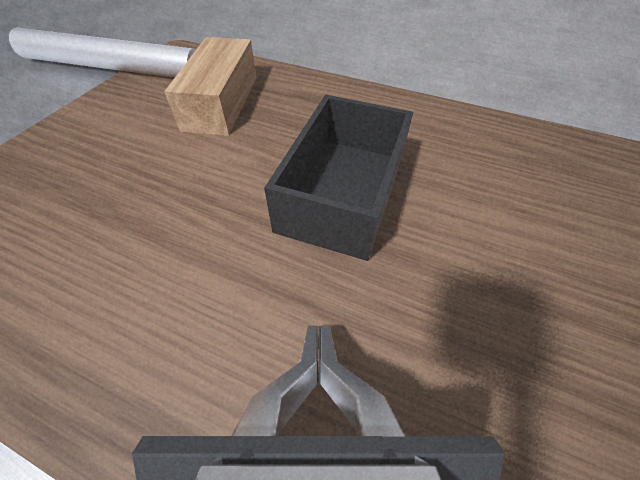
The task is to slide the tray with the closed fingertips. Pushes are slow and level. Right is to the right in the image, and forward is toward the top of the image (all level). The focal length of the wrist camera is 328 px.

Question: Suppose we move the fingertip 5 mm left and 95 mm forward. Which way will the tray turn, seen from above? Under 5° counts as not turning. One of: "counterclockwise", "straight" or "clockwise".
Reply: clockwise

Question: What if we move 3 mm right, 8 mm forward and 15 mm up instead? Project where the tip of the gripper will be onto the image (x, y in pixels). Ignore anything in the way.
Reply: [324, 305]
